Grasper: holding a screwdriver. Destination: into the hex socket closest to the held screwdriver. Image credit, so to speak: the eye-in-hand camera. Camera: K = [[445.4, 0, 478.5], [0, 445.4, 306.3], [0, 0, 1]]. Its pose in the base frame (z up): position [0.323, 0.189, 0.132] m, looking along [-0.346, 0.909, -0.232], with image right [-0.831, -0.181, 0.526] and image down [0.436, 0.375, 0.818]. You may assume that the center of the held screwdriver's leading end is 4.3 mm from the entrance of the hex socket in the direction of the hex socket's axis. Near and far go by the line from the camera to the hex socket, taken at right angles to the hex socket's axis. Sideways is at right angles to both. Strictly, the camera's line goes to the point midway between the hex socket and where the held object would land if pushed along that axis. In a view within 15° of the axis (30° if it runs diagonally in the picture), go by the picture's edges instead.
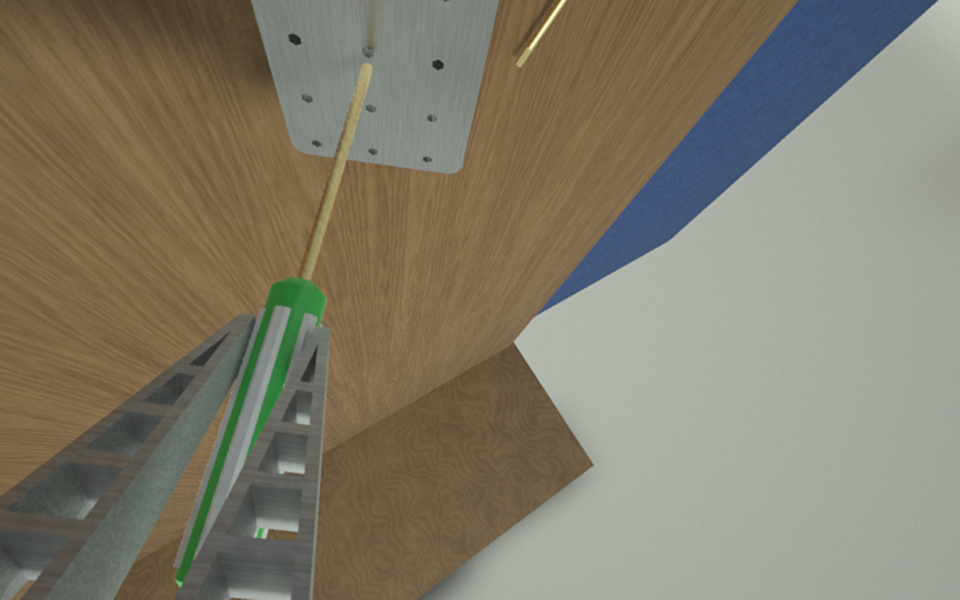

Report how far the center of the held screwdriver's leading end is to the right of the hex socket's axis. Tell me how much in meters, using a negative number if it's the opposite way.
0.0007
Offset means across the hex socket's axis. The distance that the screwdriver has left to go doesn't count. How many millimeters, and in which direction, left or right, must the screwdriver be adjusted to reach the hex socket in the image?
0.7 mm, left
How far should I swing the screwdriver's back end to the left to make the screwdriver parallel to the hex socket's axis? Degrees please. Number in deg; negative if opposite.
-5
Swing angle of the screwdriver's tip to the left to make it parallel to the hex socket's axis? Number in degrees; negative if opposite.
5
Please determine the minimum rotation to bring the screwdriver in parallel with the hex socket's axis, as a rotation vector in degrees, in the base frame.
[0, -5, 0]
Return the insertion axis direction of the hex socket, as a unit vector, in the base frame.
[-0.56, 0.00, -0.83]
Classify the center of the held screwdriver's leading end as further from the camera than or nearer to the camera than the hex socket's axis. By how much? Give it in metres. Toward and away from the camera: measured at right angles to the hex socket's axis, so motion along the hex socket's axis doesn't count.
Further, 0.0020 m
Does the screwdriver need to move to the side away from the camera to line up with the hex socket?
No
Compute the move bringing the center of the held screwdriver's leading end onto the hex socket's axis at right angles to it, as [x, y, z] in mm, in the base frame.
[0.3, -2.1, -0.2]
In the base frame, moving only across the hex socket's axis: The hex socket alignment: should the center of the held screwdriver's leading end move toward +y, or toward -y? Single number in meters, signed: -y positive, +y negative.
0.0021
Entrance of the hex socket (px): (368,52)
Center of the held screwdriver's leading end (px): (367,67)
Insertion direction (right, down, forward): [0.03, -0.92, 0.39]
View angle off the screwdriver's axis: 42 deg
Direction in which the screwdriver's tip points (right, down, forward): [0.11, -0.91, 0.40]
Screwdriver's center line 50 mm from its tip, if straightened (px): (347,184)
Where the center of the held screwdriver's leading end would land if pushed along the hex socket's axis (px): (369,58)
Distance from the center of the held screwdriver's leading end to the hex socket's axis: 0.0021 m
